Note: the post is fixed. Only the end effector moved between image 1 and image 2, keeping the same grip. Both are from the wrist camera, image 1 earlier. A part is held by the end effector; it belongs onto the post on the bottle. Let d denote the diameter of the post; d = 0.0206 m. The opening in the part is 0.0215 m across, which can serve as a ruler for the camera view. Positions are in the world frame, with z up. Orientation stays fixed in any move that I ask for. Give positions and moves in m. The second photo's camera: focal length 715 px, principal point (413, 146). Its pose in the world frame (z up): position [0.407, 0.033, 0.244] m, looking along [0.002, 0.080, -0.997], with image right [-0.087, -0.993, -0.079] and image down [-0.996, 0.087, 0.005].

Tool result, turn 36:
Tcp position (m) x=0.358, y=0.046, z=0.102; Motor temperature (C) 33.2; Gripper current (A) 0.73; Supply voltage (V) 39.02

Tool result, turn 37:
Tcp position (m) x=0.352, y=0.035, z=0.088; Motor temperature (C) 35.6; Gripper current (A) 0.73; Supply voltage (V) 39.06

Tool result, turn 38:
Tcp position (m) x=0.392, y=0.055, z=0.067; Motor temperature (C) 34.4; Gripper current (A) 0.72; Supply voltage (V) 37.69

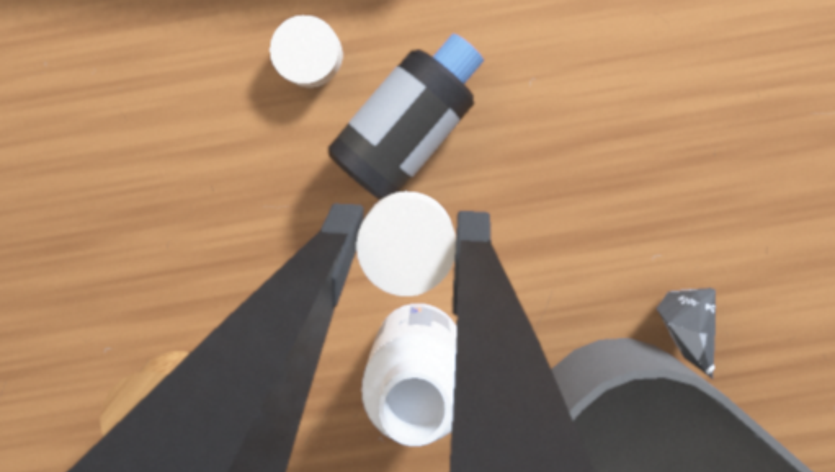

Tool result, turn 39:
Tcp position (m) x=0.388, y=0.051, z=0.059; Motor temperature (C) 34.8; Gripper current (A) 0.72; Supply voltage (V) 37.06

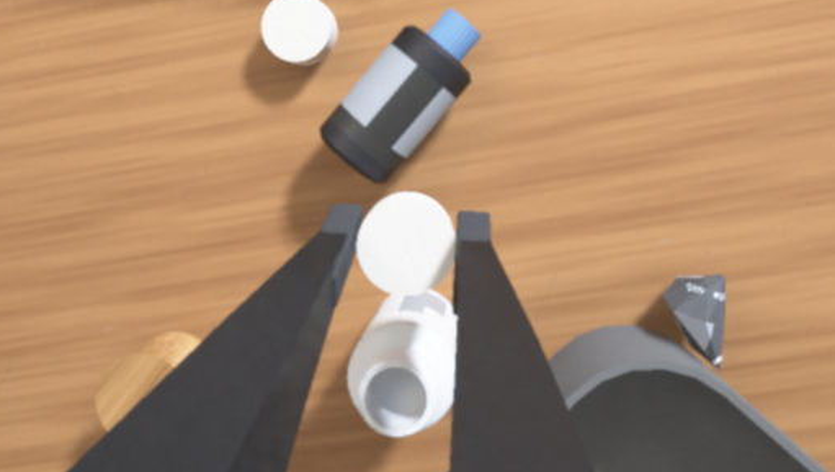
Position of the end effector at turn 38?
x=0.392, y=0.055, z=0.067
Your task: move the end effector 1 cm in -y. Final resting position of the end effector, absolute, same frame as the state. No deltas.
x=0.388, y=0.041, z=0.059
